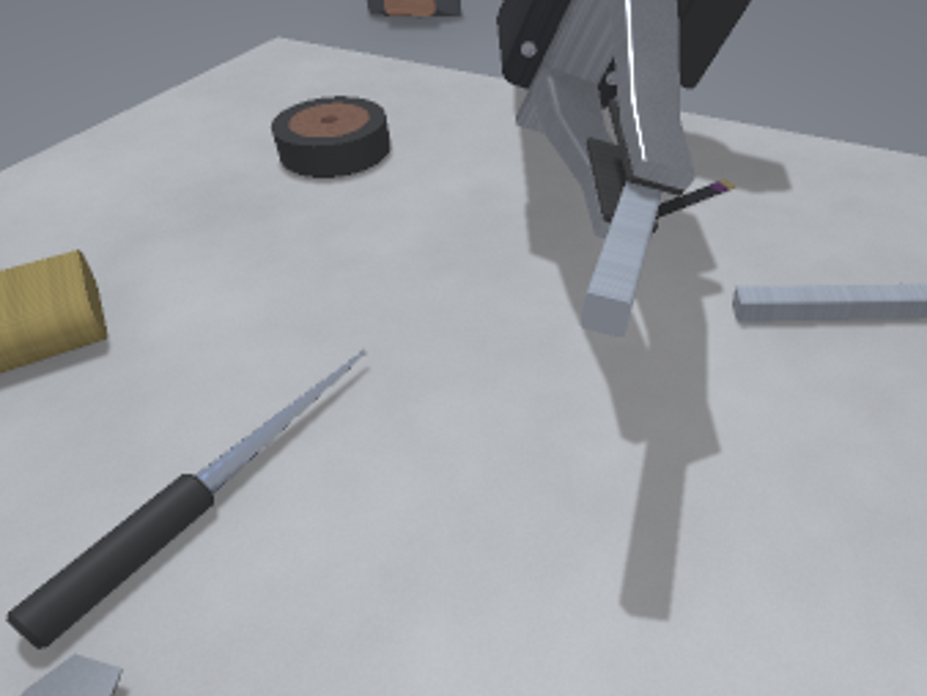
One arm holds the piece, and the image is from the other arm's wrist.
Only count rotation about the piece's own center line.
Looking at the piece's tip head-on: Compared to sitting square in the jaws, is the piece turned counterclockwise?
Yes

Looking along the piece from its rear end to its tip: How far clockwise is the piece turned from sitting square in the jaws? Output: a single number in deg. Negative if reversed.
18

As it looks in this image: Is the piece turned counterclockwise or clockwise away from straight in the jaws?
Counterclockwise
